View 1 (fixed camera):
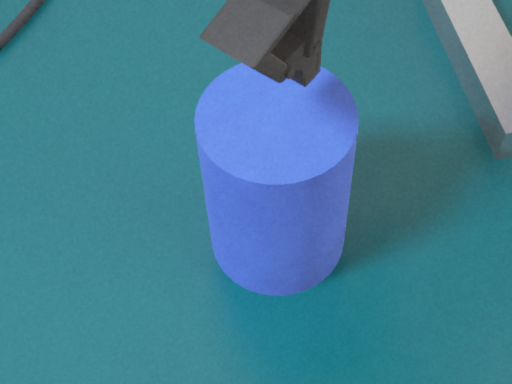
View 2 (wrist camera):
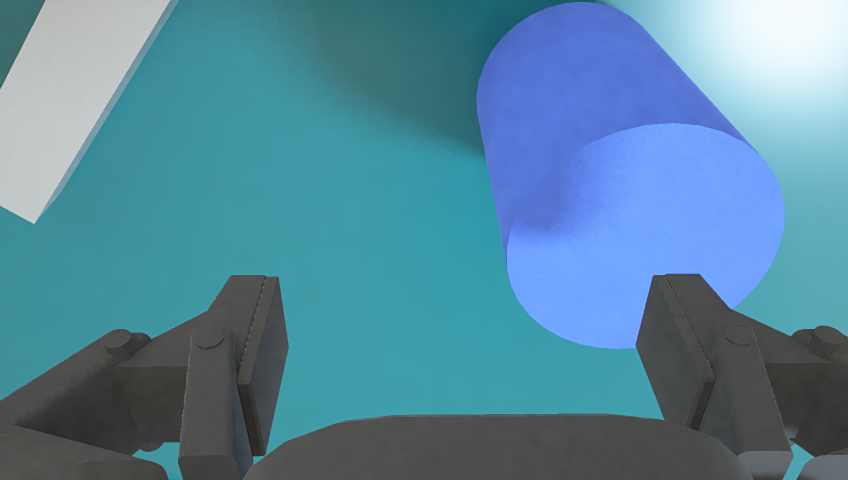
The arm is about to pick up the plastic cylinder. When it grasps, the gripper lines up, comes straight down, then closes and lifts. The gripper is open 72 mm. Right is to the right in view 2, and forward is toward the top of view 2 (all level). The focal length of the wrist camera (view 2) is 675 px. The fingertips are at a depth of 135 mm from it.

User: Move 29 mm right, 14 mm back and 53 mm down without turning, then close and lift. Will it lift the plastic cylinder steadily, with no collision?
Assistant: No.

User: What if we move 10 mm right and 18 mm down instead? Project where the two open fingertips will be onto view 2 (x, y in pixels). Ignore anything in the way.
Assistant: [343, 258] and [665, 257]
